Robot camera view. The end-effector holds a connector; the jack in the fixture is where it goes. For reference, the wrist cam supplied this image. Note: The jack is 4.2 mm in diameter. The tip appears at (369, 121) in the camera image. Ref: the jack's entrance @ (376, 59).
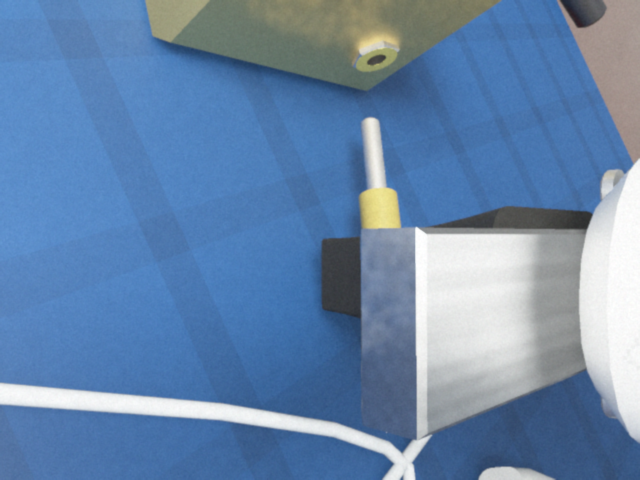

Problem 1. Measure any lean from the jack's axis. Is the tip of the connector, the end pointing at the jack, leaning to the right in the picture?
Yes

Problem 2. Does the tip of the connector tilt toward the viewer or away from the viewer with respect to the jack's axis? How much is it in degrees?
Away, 12°

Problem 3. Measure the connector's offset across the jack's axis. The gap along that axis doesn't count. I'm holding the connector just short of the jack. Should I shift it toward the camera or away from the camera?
I should shift it toward the camera.

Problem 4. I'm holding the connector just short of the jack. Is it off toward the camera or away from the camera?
It's off away from the camera.

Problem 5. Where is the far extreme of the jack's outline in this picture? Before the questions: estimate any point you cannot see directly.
(377, 64)

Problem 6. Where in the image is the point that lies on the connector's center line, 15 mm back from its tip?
(376, 183)

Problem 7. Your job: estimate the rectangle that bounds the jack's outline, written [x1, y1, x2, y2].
[366, 54, 386, 65]

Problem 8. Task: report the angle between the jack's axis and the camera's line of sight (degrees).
63°

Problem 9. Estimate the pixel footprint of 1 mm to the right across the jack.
4.8

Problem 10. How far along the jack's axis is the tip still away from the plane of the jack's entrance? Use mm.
11.4 mm

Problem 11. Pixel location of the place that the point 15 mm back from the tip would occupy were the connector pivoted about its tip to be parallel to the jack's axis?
(388, 186)

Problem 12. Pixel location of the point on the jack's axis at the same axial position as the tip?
(390, 108)

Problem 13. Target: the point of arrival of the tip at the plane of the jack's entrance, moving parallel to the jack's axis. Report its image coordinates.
(356, 73)
